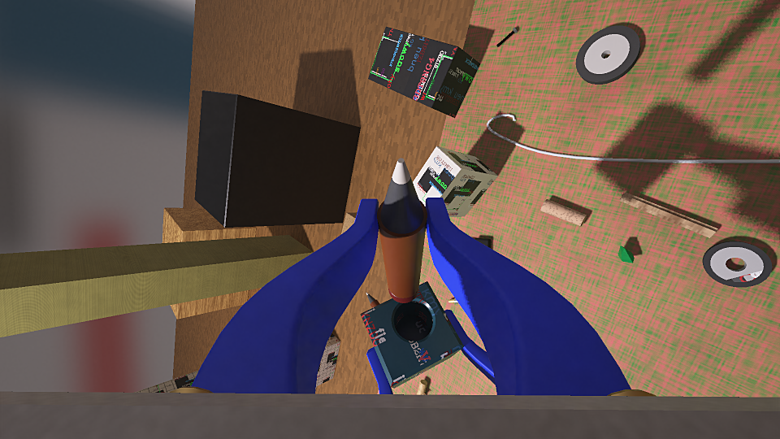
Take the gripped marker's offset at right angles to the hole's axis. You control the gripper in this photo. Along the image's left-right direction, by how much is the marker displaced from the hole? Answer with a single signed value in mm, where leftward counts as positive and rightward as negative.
+5.0 mm
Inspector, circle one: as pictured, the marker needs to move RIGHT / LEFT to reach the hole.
Right
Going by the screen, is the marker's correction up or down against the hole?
The correction is down on the screen.
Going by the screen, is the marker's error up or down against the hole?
The error is up on the screen.
